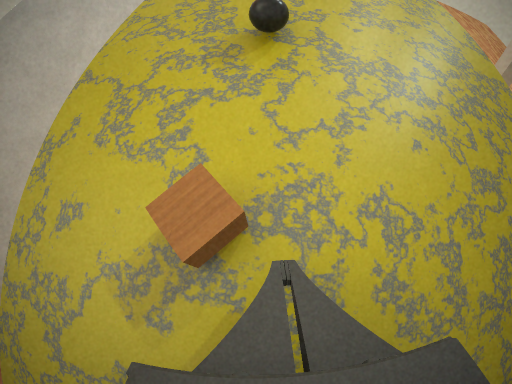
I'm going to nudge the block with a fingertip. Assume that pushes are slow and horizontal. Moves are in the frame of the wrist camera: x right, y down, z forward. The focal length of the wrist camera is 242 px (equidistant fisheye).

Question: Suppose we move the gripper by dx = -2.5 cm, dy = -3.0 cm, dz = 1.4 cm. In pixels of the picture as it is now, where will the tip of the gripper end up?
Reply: [238, 207]

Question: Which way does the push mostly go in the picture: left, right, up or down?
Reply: up

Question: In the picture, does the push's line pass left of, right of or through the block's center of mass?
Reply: Right of it

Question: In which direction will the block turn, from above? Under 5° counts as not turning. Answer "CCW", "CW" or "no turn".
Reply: CCW
